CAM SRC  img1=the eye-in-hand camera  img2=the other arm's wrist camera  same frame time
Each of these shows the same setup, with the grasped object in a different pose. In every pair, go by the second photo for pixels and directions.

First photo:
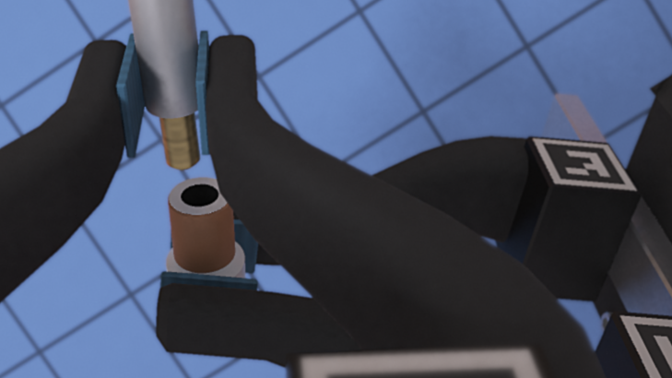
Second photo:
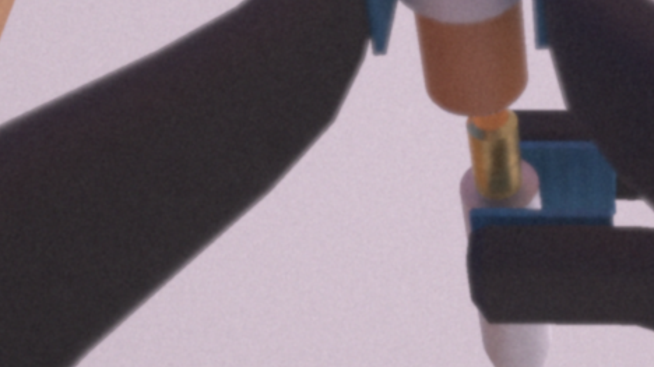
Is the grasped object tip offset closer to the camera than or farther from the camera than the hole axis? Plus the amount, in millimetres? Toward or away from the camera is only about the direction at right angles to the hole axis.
1.9 mm farther
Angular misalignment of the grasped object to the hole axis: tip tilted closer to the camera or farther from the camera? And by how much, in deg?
2° closer
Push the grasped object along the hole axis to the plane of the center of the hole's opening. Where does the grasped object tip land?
x=485, y=69

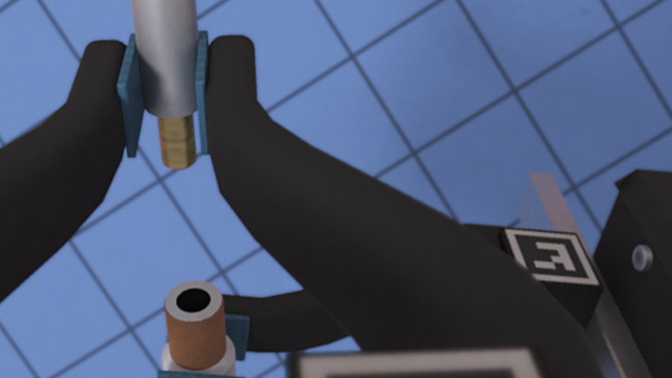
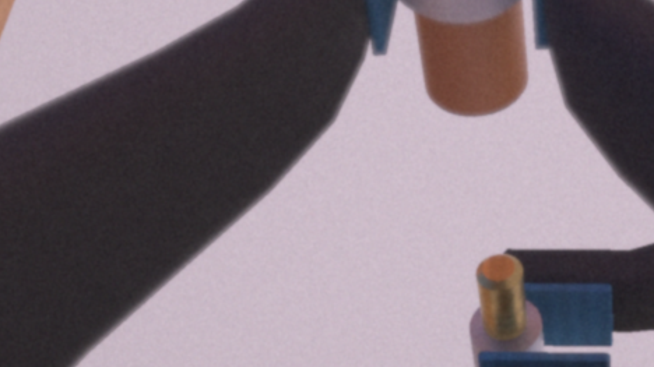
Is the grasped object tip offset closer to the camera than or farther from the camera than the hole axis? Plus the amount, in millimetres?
0.0 mm
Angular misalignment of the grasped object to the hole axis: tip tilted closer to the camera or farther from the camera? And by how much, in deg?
0°
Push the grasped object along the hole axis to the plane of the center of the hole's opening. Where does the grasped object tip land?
x=477, y=82

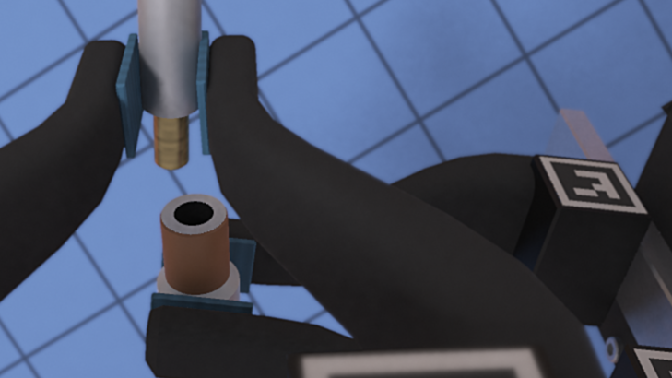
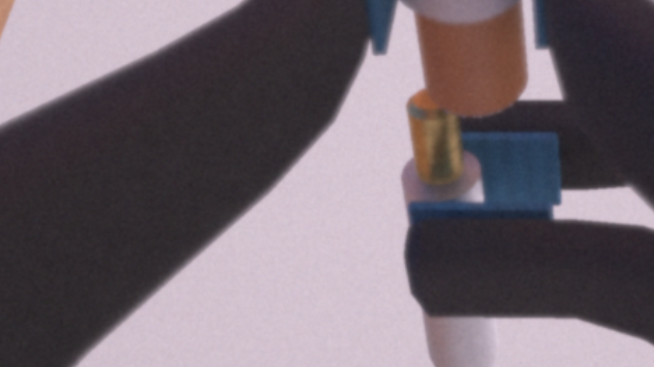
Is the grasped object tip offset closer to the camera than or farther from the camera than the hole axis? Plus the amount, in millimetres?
4.5 mm farther
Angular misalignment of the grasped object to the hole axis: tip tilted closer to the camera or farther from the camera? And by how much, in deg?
3° farther
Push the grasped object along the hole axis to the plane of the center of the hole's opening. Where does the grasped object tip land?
x=425, y=60

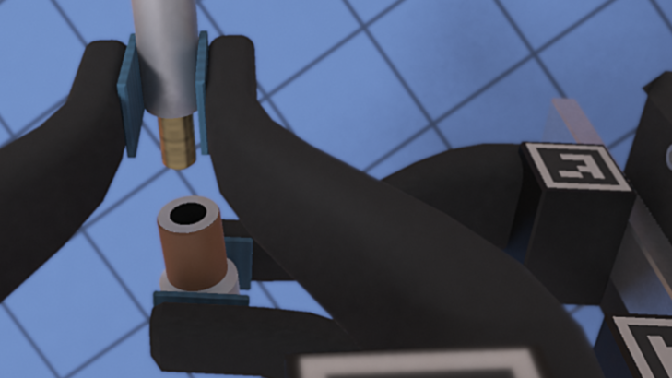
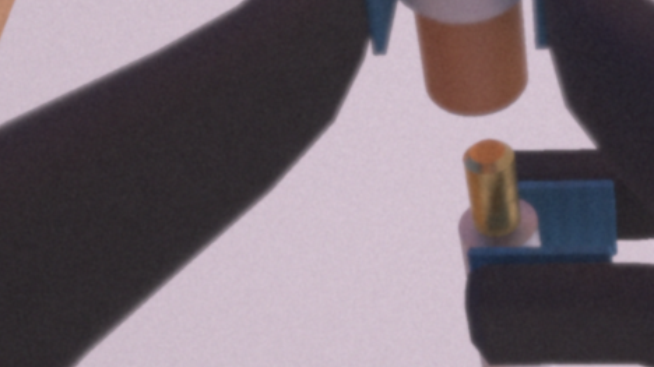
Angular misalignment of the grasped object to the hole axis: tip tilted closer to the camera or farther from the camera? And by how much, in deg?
3° farther
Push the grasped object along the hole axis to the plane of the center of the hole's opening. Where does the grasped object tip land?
x=479, y=82
